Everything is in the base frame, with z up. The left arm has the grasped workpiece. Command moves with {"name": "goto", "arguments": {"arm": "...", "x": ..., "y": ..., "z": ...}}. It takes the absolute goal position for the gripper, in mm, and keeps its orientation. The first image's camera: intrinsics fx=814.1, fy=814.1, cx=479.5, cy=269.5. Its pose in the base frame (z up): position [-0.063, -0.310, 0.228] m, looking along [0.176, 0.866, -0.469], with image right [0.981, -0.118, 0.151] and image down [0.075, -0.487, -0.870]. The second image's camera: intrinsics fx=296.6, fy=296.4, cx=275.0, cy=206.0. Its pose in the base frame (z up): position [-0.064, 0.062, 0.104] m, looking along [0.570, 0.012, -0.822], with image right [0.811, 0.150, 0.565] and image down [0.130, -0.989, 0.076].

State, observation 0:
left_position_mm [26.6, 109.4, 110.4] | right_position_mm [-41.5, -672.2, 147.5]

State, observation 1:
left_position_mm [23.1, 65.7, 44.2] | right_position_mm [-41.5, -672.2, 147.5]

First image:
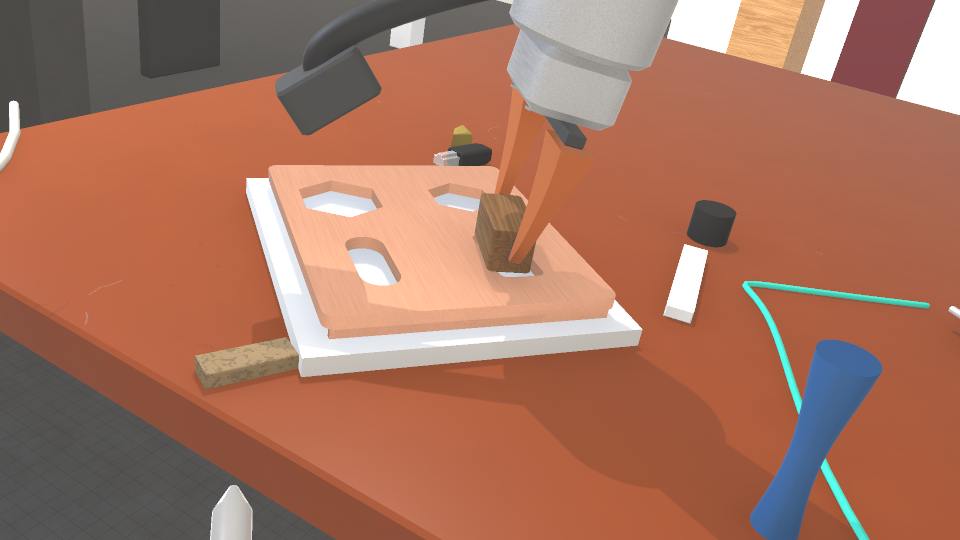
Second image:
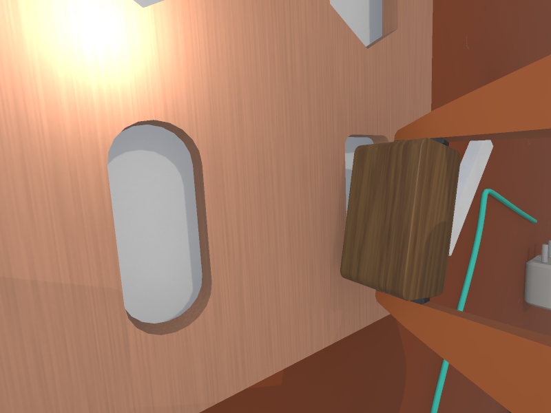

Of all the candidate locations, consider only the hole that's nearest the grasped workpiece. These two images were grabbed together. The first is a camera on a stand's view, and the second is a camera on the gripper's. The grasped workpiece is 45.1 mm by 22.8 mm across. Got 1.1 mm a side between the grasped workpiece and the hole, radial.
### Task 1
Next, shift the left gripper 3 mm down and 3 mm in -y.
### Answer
{"name": "goto", "arguments": {"arm": "left", "x": 23.1, "y": 62.7, "z": 41.2}}
